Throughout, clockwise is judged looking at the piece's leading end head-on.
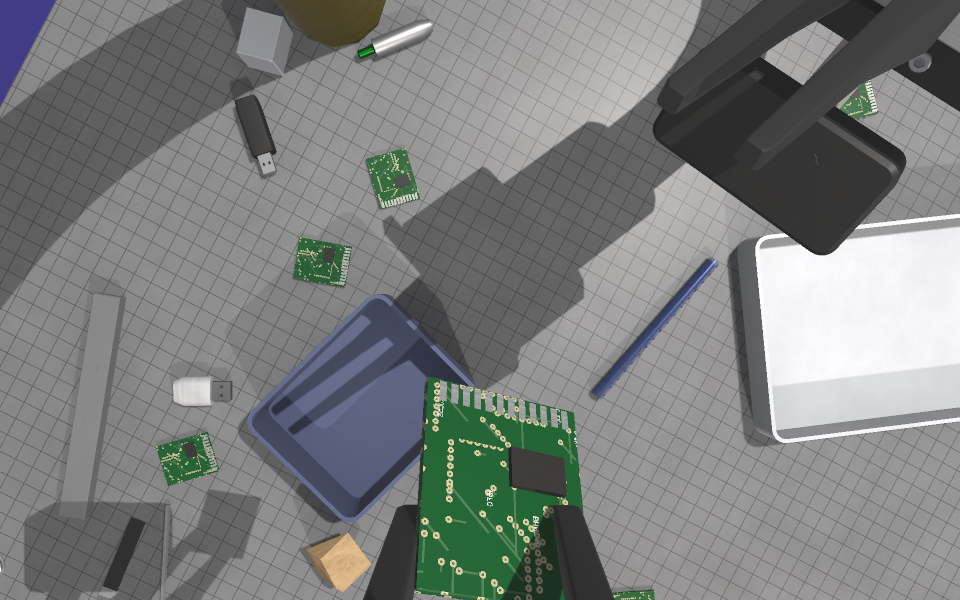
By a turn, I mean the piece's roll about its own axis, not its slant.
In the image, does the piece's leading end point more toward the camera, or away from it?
away
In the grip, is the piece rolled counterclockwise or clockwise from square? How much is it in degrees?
counterclockwise, 25°
